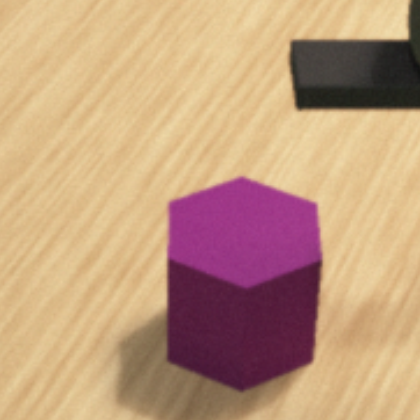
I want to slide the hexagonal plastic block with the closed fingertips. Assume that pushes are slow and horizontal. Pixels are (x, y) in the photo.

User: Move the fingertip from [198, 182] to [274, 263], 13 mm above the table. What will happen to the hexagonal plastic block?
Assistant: It slides, and turns clockwise by about 30° (seen from above).
